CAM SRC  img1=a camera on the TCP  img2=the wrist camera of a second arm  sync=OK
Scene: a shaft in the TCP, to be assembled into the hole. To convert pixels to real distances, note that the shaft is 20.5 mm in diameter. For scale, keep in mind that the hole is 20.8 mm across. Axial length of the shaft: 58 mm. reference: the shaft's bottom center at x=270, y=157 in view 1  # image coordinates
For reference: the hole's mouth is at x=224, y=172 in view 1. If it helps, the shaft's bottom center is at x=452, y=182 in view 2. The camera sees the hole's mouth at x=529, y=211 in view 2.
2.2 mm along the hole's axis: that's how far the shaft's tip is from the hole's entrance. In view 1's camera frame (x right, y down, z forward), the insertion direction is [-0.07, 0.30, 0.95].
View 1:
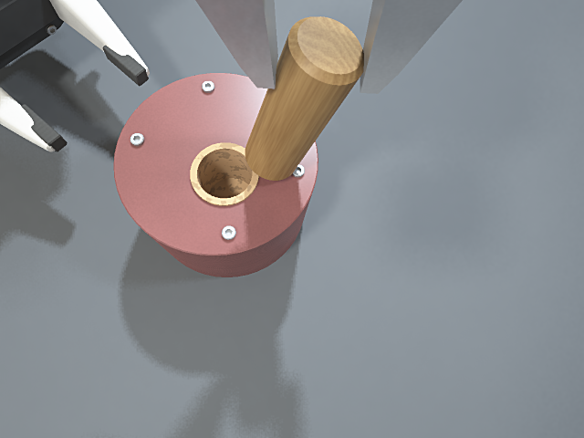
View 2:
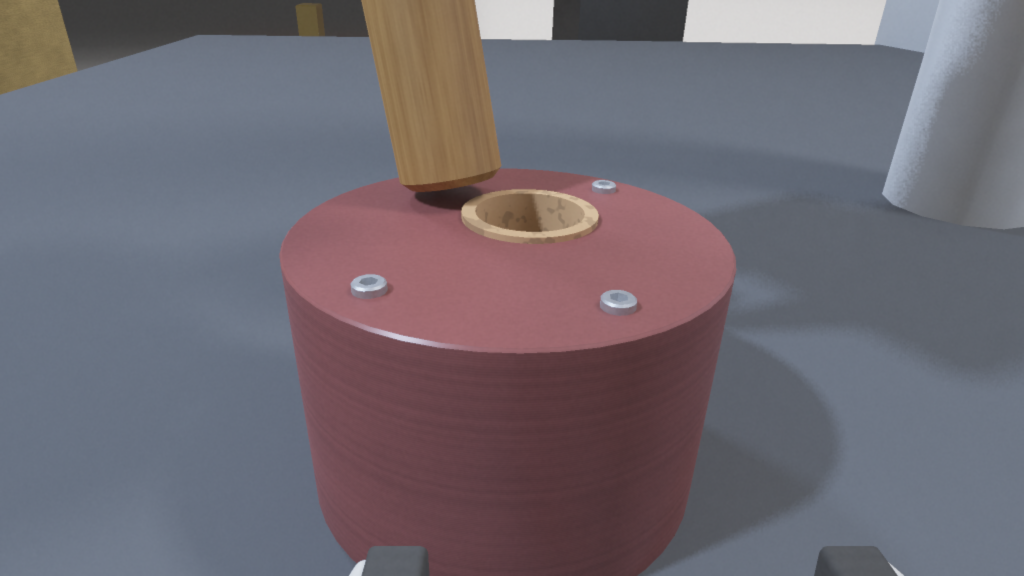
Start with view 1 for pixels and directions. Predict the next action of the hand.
Tilt the shaft's top 13.9 degrees left, pivoting on its bottom. Shift the shaft 18 mm left and 4 mm towards the camera. Then slide it straight in.

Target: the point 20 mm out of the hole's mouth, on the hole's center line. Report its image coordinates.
x=218, y=146

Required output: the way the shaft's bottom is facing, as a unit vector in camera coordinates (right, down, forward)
[-0.30, 0.32, 0.90]

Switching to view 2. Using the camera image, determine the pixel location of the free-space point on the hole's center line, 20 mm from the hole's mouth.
x=534, y=102

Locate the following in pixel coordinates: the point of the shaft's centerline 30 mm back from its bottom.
x=422, y=22

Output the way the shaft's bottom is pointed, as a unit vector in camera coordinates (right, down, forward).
[0.15, 0.94, 0.31]

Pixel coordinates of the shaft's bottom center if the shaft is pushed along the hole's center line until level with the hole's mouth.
x=452, y=192

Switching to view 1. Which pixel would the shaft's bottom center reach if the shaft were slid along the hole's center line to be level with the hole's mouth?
x=270, y=160
